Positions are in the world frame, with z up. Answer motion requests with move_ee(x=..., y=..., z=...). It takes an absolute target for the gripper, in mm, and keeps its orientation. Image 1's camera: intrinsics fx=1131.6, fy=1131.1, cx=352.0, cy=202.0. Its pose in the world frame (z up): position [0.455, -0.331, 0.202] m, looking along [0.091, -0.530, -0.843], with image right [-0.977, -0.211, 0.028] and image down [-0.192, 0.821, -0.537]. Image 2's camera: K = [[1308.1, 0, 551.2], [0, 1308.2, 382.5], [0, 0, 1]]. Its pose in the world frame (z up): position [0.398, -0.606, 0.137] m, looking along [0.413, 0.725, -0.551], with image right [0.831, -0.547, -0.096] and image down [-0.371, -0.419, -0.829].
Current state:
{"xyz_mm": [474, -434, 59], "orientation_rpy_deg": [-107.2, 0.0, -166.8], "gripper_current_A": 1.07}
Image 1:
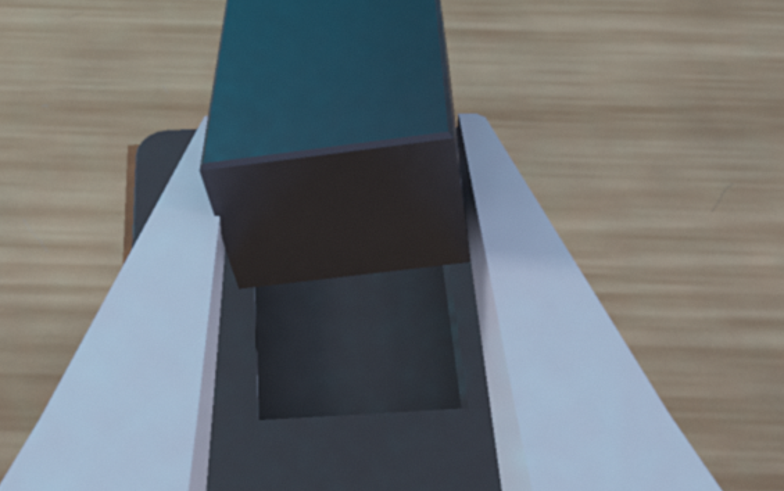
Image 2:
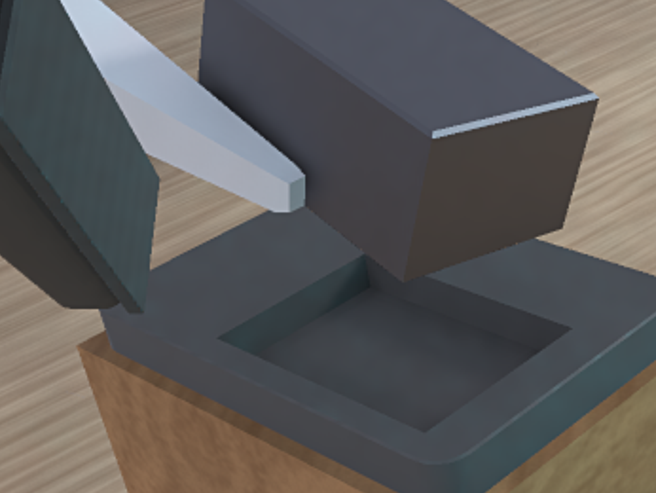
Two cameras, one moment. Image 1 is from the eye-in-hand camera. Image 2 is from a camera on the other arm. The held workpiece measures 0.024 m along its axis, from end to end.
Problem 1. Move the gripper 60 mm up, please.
move_ee(x=474, y=-434, z=119)
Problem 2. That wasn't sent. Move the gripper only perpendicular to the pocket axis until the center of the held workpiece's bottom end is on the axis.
move_ee(x=473, y=-430, z=59)
